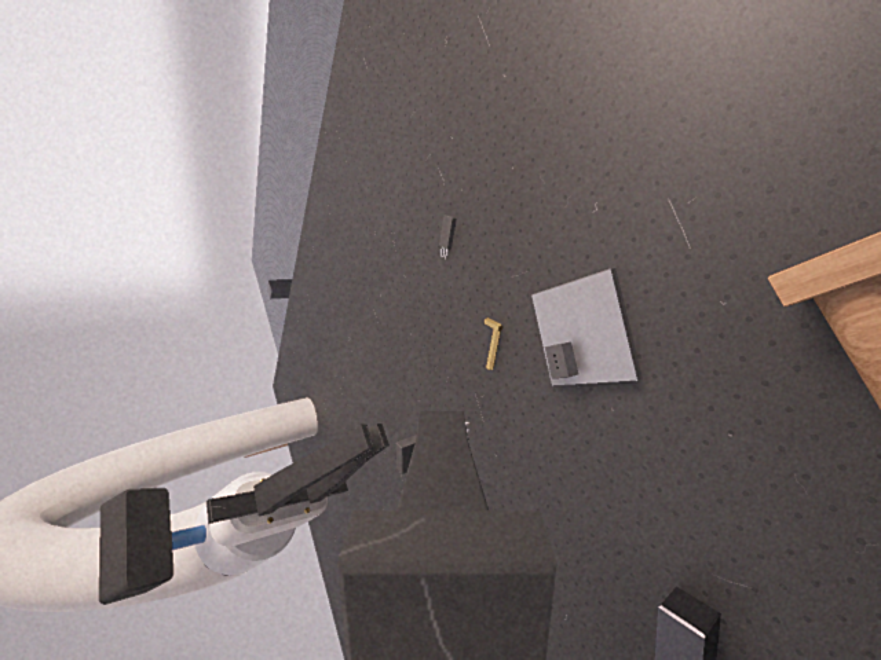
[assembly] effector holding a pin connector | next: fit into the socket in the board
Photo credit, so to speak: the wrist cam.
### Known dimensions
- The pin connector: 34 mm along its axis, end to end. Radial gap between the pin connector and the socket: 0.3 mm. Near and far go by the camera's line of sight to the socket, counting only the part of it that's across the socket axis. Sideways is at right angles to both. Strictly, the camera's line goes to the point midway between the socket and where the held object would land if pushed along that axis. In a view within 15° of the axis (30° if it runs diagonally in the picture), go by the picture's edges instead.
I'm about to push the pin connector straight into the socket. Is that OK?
No. Turn the pin connector 23.3 degrees counterclockwise, as seen from its tail end. Move the pin connector 18.8 mm up in the image and 7.1 mm away from the camera. Then guide it straight in.
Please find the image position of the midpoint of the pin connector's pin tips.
x=468, y=430
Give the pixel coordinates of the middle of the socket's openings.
x=555, y=361
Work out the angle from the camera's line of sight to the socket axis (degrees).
39.3
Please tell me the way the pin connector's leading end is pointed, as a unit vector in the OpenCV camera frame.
[0.82, -0.16, 0.55]
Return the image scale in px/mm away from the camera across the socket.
1.4
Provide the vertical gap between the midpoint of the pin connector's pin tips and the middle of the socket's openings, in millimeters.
78.0
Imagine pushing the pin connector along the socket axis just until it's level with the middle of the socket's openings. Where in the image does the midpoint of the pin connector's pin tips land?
x=578, y=390
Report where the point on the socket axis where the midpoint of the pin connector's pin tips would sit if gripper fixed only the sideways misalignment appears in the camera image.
x=446, y=391
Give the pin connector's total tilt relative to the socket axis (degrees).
2.5
